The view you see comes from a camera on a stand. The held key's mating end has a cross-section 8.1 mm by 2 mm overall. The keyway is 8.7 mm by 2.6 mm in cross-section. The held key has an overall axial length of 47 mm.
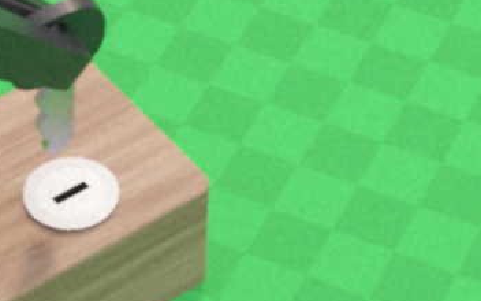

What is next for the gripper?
Tilt the held key's back end 11° further from the camera, pivoting on its tip. Roll it 6° anticlockwise, as seen from its back end. Shift the held key 3 mm to the right. Then guide it straight in.
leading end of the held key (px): [54, 149]
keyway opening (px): [71, 192]
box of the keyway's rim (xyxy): [50, 179, 91, 205]
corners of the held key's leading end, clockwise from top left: [46, 148], [57, 143], [61, 150], [51, 155]
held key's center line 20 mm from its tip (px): [54, 94]
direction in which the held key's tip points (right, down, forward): [-0.01, 0.43, 0.90]
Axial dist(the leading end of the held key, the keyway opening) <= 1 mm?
no
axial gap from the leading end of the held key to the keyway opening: 13 mm
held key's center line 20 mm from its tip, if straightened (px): [49, 78]
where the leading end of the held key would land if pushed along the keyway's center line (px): [57, 193]
